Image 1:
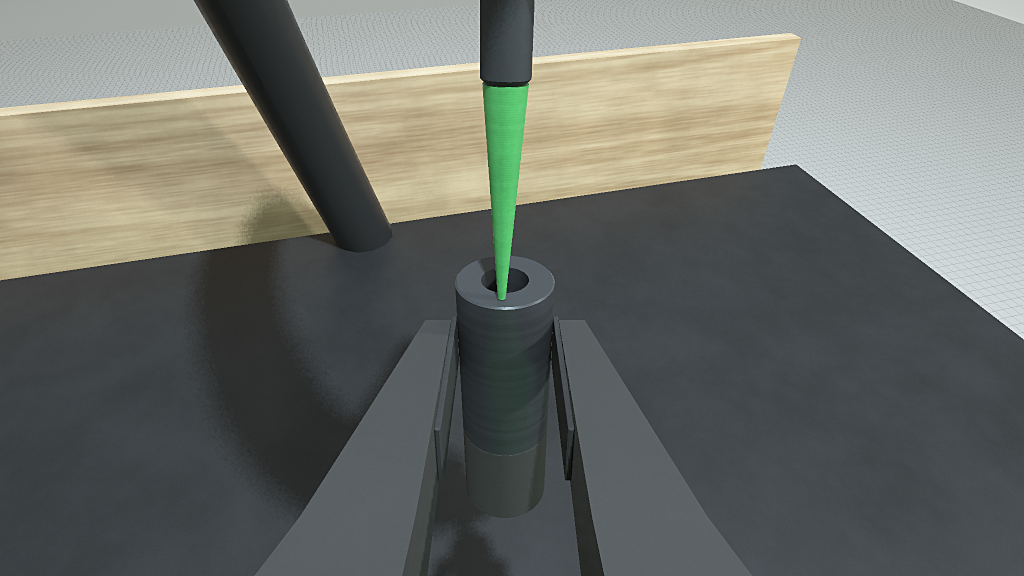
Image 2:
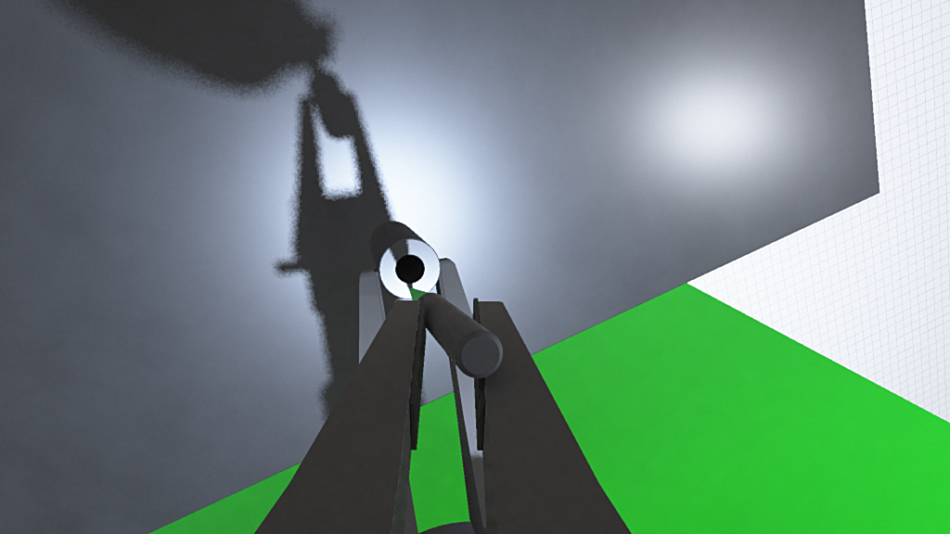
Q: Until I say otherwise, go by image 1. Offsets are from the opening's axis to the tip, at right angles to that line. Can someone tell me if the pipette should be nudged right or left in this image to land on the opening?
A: It should be nudged right.

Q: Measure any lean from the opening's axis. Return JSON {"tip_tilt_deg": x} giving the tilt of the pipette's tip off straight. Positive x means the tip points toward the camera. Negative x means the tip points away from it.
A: {"tip_tilt_deg": 5}

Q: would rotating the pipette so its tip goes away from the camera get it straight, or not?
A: yes

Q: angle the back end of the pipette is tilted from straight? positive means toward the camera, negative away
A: -5°

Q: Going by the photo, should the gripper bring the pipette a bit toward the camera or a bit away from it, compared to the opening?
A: A bit away from the camera, 7.8 mm.

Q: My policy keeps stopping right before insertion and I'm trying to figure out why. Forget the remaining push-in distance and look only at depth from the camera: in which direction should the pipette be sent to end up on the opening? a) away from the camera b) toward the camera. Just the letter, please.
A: a
